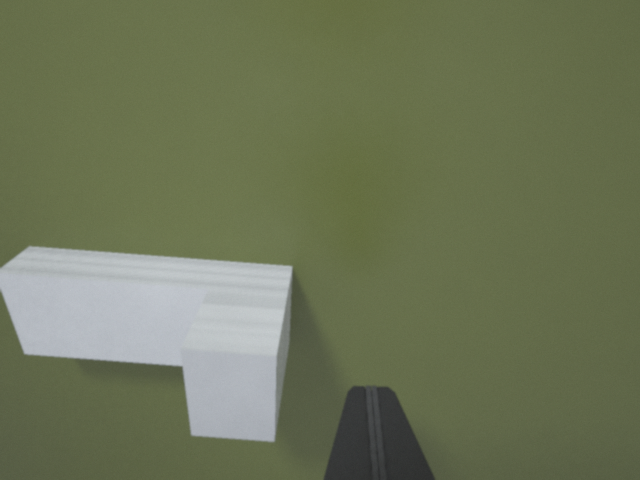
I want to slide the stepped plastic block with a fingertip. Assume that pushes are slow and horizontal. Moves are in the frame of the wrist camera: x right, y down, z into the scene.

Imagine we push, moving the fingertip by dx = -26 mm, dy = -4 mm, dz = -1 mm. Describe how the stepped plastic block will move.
It slides along with almost no turn.
